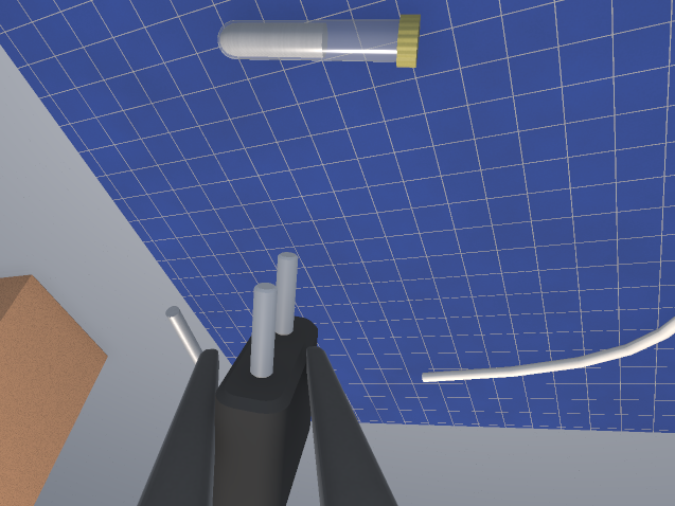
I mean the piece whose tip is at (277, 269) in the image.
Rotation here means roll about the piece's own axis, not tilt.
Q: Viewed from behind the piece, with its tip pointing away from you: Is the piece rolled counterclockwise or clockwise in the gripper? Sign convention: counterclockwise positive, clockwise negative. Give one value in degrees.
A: 15
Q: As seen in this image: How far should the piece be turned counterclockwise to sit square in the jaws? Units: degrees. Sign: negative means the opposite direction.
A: 15
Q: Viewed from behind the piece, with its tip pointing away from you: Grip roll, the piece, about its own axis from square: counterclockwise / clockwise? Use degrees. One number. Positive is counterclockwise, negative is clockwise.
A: 15
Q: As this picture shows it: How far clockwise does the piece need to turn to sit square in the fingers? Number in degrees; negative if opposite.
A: -15
